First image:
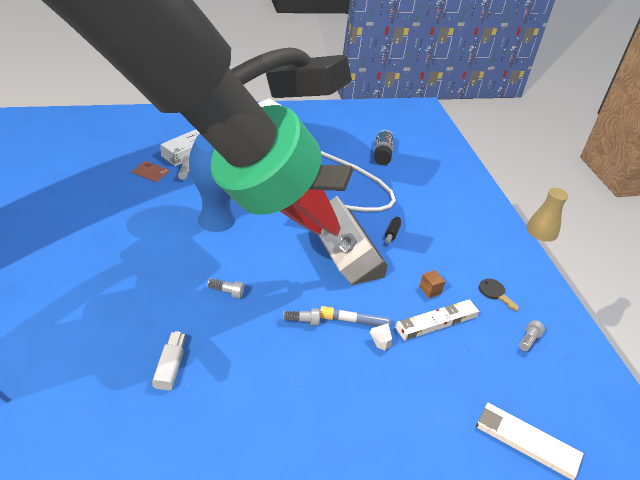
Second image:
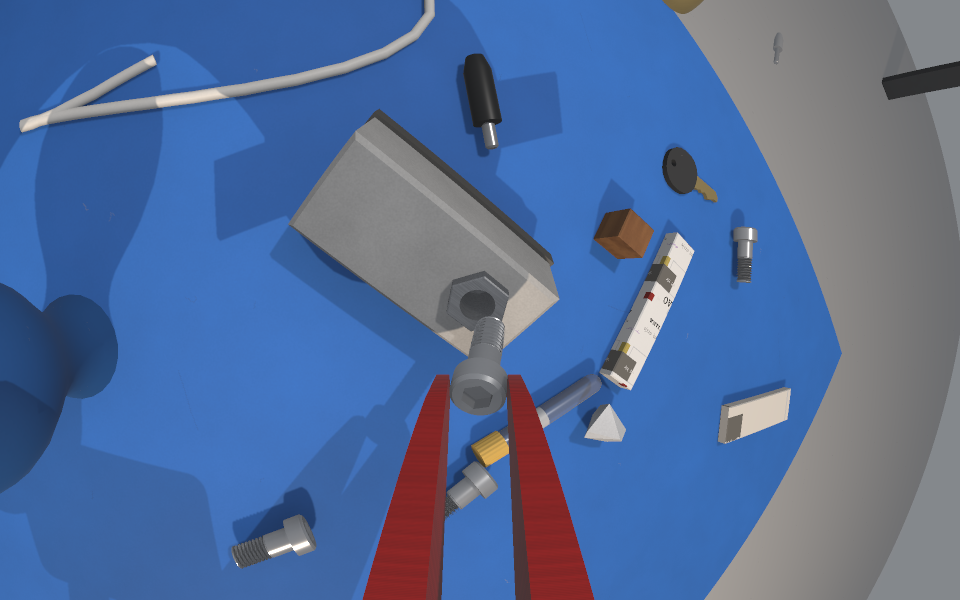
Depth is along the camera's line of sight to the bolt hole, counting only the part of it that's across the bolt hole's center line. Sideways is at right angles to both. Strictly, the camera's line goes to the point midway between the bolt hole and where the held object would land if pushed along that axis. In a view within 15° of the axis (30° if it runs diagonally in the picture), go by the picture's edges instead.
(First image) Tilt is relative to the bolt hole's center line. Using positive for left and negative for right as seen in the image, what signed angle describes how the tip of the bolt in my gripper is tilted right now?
-5°

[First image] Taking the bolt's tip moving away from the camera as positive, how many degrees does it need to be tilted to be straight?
6°

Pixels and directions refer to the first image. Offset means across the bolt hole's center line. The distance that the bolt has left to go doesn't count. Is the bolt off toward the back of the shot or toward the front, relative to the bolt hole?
Toward the front

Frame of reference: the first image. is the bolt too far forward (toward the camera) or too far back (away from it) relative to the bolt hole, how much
too far forward, 8 mm

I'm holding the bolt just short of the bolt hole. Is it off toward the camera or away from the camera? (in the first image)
It's off toward the camera.
